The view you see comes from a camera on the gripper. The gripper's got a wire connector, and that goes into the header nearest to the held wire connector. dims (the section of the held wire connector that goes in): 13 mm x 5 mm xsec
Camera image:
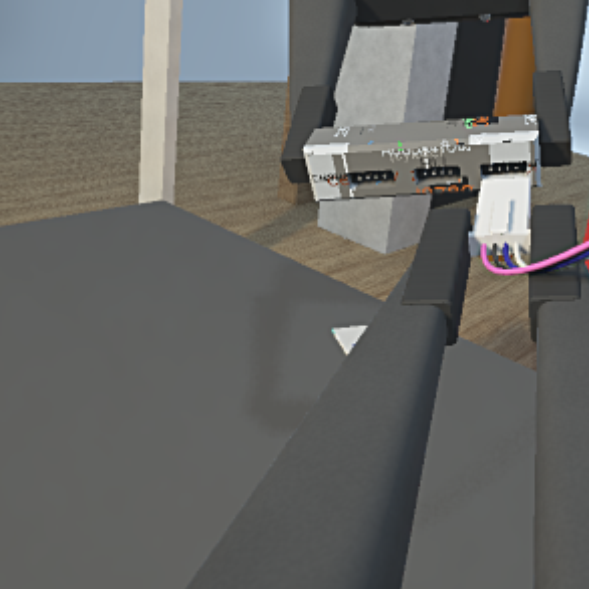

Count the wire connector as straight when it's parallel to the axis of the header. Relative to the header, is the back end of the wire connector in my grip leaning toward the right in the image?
No
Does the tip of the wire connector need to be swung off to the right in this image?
No.
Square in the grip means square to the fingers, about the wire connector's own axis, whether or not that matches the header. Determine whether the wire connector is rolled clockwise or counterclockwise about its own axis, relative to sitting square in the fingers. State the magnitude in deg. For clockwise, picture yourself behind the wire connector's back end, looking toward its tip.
Counterclockwise, 1 deg
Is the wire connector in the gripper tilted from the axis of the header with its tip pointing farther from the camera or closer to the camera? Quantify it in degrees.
Farther, 1 deg
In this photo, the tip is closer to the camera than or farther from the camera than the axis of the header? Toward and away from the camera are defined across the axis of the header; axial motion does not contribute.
Closer
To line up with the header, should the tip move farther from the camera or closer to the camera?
Farther
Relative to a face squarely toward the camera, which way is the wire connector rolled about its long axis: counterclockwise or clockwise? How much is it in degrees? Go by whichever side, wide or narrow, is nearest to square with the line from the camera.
Counterclockwise, 10 deg
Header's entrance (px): (503, 171)
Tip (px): (506, 186)
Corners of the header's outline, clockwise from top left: (479, 164), (526, 161), (527, 178), (481, 181)
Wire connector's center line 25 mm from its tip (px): (501, 236)
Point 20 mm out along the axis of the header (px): (503, 205)
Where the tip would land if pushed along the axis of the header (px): (506, 156)
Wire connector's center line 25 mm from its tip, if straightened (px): (507, 237)
